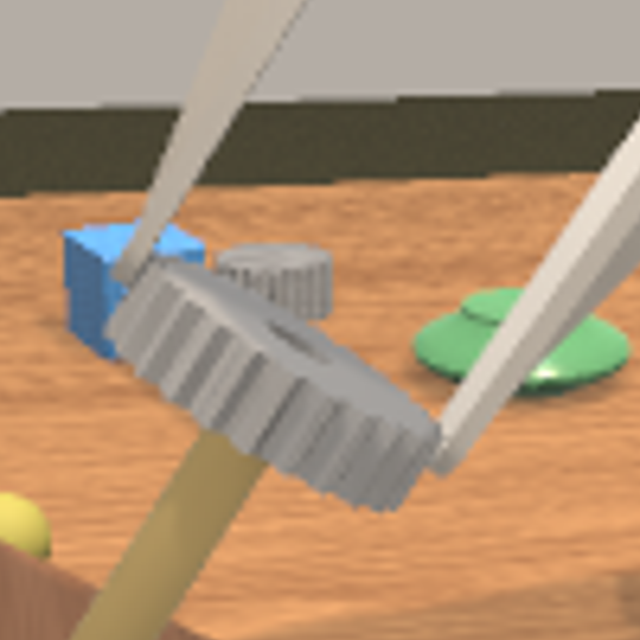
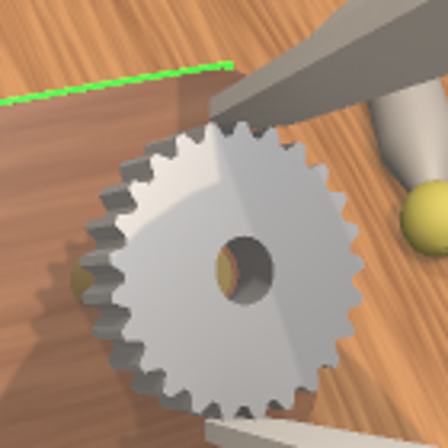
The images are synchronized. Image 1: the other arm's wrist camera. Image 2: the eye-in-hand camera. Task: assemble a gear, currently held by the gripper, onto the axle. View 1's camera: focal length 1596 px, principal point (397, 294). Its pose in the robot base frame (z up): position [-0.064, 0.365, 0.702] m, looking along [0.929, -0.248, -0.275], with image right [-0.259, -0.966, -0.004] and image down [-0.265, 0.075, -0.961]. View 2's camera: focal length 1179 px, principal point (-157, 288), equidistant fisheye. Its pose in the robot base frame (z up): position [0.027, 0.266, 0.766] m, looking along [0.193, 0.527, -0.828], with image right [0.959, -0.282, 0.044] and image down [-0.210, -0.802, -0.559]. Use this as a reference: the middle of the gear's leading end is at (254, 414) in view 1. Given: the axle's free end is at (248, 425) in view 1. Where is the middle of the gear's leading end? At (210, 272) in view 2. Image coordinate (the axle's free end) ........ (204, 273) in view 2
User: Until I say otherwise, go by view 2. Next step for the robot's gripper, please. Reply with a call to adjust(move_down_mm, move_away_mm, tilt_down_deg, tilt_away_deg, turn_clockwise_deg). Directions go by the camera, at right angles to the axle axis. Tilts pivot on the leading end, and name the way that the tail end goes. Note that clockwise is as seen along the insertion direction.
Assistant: adjust(0.1, 0.0, 0, 0, 0)

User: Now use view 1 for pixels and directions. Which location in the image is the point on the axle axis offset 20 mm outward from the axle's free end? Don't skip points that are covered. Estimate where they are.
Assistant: (341, 279)

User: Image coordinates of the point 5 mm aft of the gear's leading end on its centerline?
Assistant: (277, 378)

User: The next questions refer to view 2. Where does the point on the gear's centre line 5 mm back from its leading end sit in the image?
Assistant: (227, 271)

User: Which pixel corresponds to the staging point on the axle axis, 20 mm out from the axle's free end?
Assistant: (280, 269)

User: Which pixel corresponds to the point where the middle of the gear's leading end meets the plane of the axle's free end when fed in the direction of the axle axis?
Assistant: (204, 273)

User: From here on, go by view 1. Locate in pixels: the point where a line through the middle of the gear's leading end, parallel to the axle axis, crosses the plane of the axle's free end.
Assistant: (247, 425)
